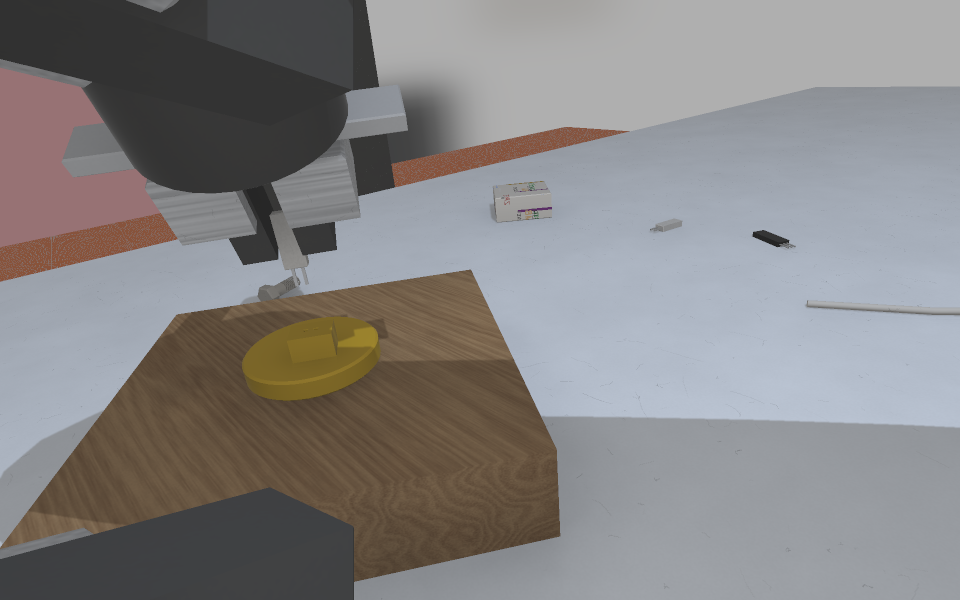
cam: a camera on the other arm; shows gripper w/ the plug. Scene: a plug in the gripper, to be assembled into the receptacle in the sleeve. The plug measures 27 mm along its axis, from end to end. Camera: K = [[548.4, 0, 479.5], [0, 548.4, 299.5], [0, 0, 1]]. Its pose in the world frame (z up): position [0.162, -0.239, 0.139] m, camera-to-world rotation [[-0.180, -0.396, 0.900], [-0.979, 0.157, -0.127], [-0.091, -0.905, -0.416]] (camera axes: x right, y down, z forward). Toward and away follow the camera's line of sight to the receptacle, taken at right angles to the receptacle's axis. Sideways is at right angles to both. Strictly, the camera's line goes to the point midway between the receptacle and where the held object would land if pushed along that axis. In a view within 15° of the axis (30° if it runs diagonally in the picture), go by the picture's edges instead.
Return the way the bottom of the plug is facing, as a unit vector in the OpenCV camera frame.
[0.11, 0.91, 0.40]

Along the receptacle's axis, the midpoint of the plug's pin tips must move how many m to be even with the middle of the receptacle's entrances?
0.0154 m

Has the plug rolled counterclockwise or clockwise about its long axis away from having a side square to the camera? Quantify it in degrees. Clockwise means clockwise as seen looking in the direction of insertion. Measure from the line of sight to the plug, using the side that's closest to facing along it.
Can't tell exactly from this view: somewhere between 23 deg clockwise and 12 deg counterclockwise. I'd look again from closer, or from another side.

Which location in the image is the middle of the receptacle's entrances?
[310, 329]

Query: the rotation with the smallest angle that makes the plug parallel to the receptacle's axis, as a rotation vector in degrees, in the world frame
[1, -1, 0]

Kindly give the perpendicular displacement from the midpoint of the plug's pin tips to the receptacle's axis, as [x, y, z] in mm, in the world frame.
[-5.6, -0.2, 0.0]

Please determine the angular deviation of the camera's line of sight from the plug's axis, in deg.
71 deg

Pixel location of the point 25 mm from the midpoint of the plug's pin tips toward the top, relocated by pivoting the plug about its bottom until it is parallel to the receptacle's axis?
[285, 217]

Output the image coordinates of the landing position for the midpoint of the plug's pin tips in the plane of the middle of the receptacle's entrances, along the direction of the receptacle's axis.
[311, 323]

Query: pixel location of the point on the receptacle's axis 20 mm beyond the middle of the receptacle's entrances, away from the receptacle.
[298, 278]

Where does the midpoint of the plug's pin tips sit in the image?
[302, 285]

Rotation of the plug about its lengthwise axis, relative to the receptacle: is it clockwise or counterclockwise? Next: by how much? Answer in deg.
Unclear from this view: somewhere between 31 deg clockwise and 5 deg counterclockwise. I'd look again from closer, or from another side.

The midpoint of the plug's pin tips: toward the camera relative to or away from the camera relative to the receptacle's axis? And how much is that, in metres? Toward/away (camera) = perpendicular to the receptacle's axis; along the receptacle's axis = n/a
Away, 0.0055 m

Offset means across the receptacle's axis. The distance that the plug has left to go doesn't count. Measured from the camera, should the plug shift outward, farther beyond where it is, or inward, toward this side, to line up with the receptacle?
Inward

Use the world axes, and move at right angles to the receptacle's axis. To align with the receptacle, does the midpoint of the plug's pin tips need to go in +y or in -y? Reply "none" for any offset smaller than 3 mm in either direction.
none

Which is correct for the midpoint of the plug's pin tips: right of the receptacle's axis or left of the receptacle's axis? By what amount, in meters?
Right, 0.0008 m

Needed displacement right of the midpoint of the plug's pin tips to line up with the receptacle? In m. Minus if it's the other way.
-0.0008
